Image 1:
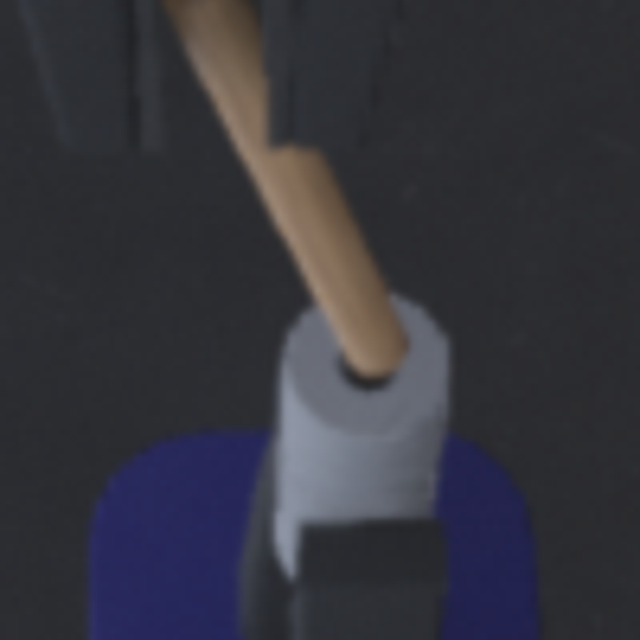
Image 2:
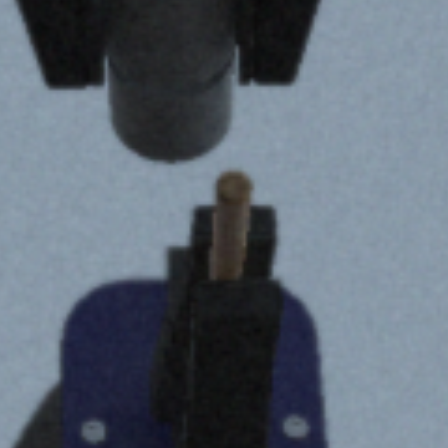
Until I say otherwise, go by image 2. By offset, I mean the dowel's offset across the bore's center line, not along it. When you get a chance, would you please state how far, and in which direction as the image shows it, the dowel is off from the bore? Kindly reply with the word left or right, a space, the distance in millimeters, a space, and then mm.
right 6.9 mm
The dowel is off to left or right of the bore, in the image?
Right
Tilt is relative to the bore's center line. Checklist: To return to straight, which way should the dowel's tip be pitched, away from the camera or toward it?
The tip should be pitched 15.0° away from the camera.
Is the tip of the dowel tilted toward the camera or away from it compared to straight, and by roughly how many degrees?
Toward the camera, 15.0°
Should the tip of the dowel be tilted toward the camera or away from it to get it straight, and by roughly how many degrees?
Away from the camera, 15.0°
